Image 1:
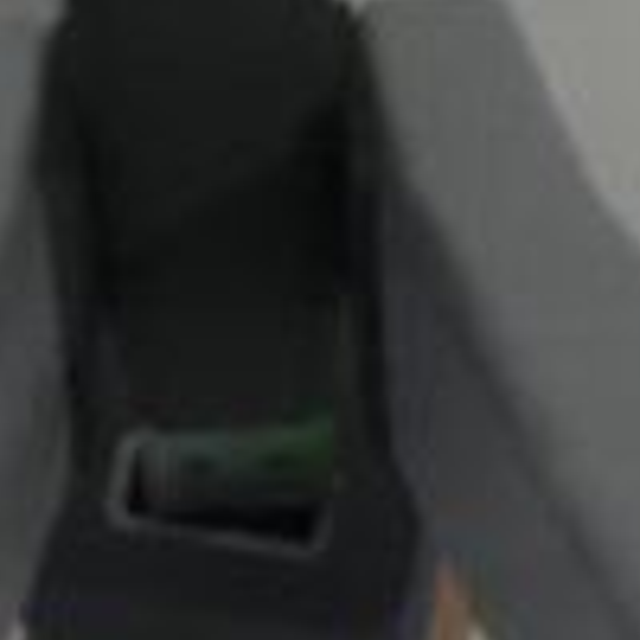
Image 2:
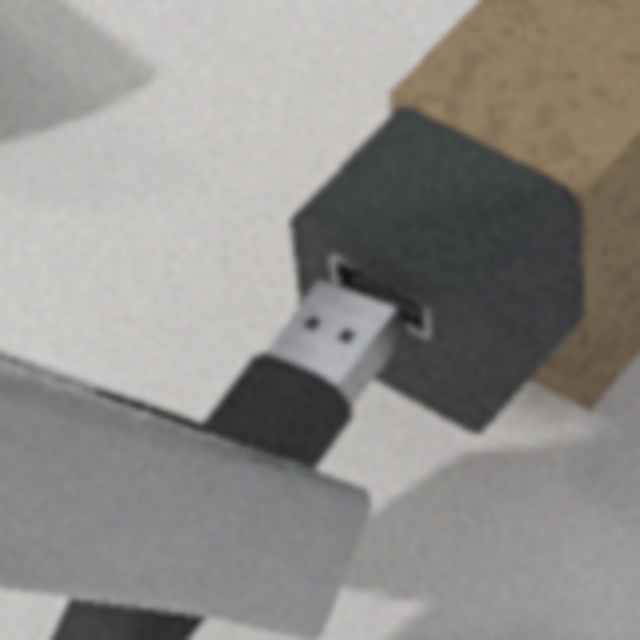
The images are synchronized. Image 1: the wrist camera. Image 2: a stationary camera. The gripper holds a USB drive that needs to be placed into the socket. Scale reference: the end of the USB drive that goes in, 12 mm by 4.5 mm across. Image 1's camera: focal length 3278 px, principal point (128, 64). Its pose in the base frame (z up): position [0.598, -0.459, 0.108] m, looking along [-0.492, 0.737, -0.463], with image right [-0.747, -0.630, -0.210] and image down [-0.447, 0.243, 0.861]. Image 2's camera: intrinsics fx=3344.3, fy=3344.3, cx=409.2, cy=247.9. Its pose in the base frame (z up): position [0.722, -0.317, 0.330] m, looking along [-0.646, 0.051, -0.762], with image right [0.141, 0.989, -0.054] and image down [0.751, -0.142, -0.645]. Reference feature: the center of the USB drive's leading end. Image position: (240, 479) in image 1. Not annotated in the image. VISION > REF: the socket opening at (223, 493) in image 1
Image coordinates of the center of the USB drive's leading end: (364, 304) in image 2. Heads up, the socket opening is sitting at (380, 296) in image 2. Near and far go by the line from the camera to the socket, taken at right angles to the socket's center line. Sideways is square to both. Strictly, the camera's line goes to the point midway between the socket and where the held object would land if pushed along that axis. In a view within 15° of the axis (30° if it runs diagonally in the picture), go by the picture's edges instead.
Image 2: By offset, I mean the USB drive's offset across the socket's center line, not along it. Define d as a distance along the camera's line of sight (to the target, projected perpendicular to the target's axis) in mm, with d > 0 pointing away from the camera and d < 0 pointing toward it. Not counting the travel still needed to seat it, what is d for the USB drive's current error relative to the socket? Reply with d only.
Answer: 1.0
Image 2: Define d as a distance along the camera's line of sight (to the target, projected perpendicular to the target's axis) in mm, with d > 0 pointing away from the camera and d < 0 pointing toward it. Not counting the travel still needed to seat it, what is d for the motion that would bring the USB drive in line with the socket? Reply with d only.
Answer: -1.0
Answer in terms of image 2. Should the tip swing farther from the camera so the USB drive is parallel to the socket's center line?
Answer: Yes
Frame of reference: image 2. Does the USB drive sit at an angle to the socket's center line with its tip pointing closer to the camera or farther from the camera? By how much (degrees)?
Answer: 8 deg closer
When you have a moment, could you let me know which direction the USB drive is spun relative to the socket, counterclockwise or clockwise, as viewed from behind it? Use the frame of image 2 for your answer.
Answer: Counterclockwise
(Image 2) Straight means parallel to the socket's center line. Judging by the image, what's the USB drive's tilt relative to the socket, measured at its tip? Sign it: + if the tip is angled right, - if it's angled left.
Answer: -6°
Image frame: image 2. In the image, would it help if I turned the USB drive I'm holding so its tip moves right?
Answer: Yes
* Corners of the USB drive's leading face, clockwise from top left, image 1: (145, 456), (332, 443), (337, 503), (147, 516)
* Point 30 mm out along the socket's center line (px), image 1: (187, 292)
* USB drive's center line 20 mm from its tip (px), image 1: (224, 297)
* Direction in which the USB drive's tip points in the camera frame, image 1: [0.07, 0.63, 0.77]
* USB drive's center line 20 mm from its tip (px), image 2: (265, 437)
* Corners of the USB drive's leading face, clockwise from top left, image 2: (319, 278), (396, 306), (410, 330), (333, 301)
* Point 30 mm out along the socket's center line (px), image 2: (219, 470)
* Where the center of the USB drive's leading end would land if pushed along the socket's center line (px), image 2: (373, 295)
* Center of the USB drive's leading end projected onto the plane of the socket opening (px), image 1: (242, 489)
